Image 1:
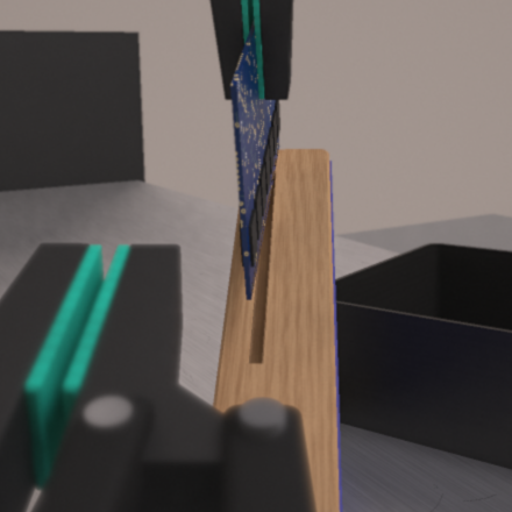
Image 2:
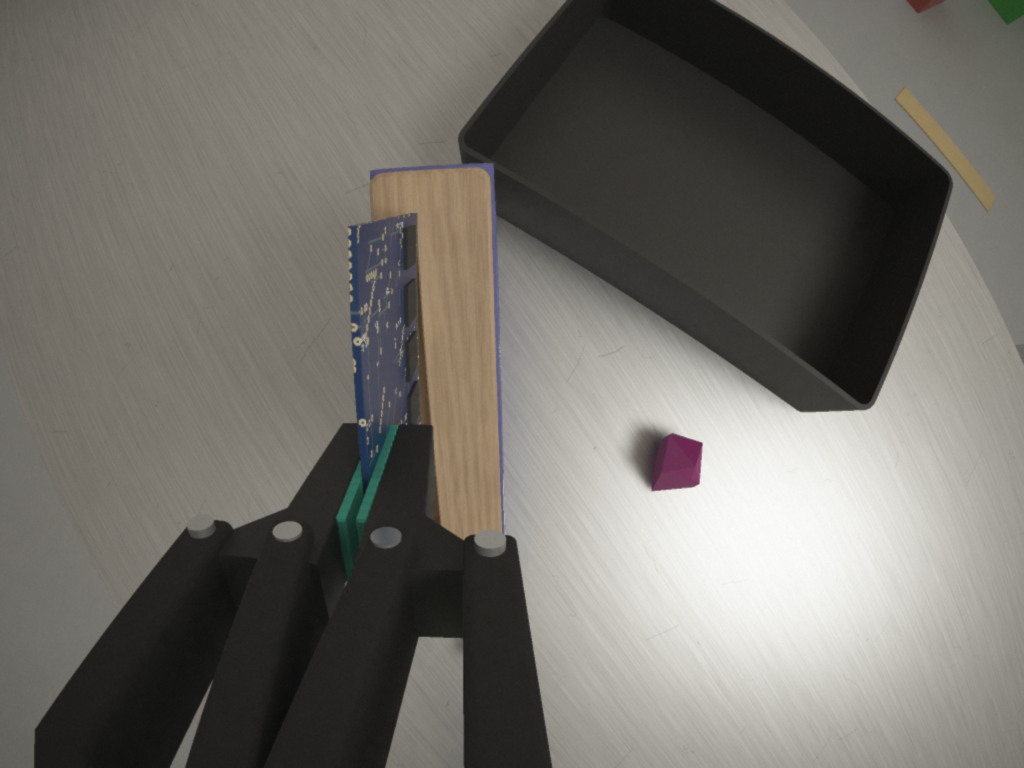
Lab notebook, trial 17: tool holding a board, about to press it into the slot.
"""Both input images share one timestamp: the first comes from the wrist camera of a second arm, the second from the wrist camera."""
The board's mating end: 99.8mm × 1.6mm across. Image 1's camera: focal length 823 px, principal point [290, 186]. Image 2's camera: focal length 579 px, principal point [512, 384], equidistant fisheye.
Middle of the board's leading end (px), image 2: [417, 386]
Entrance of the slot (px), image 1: [263, 253]
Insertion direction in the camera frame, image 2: [-0.02, -0.39, 0.92]
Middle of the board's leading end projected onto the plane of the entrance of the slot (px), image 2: [421, 371]
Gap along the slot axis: 11.4 mm
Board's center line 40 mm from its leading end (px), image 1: [259, 107]

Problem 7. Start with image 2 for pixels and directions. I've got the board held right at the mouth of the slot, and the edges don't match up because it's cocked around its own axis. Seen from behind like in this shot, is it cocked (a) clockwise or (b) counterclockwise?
a

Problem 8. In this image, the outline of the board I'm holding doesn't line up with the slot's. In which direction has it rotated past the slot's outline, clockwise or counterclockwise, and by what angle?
Clockwise, 3°.

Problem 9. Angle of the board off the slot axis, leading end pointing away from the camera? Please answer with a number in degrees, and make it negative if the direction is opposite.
+4
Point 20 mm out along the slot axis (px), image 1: [260, 207]
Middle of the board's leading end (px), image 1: [265, 212]
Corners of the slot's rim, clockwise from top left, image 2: [402, 237], [416, 236], [440, 525], [429, 525]
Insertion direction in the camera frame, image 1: [0.03, 0.82, 0.56]

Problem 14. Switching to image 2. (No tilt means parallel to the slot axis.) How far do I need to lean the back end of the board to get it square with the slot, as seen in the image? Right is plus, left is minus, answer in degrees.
2°

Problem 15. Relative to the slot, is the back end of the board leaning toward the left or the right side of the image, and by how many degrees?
Toward the left side, 2 degrees
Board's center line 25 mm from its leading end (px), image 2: [403, 417]

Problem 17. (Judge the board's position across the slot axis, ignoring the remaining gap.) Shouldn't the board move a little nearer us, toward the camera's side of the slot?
No
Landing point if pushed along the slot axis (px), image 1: [267, 238]
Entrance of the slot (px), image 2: [421, 397]
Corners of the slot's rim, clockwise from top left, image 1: [265, 173], [275, 173], [261, 361], [248, 361]
